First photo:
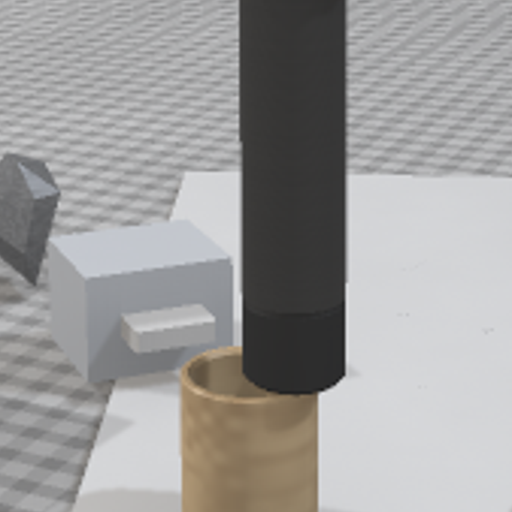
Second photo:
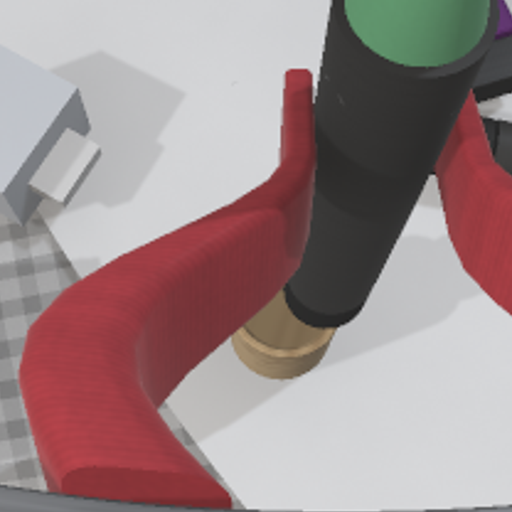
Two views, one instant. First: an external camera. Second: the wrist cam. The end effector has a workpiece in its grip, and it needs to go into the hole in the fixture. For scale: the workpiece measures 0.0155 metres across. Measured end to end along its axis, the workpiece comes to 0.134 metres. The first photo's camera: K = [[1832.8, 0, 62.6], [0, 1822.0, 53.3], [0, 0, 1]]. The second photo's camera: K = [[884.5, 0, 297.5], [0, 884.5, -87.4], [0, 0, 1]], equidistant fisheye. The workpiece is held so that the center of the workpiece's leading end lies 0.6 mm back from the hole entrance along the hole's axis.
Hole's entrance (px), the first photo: (248, 372)
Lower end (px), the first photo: (293, 376)
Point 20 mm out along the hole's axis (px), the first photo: (247, 249)
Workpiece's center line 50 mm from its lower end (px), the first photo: (293, 58)
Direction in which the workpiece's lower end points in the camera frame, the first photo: [0.03, 0.97, 0.24]
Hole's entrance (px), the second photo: (286, 302)
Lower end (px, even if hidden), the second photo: (324, 290)
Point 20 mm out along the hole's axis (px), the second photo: (292, 273)
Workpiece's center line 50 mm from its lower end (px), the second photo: (356, 196)
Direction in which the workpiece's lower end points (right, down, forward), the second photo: [-0.06, 0.64, 0.77]
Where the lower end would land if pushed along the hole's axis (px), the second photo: (324, 291)
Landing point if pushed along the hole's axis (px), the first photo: (293, 380)
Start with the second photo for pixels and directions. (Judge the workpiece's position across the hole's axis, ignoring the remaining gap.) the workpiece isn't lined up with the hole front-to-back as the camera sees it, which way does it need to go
forward, toward the camera
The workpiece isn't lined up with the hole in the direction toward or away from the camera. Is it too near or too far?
Too far
